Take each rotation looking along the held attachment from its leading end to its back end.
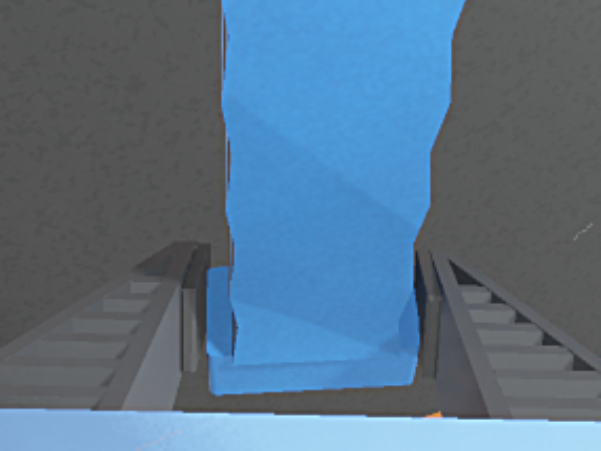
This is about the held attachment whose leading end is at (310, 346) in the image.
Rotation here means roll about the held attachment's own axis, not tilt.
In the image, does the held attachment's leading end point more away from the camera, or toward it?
Away
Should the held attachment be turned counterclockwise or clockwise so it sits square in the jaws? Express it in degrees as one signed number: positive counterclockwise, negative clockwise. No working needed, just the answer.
5
